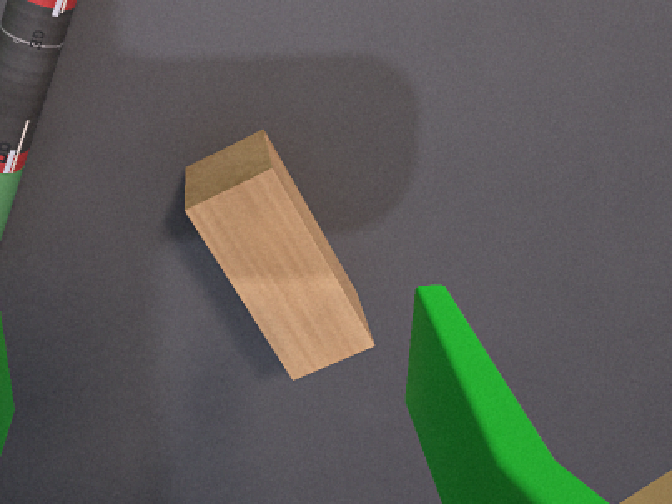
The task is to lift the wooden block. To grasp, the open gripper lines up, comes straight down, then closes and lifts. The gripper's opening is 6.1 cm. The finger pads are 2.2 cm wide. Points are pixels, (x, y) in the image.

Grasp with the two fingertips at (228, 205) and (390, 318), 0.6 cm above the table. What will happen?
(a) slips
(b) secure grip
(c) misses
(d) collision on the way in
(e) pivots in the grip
d
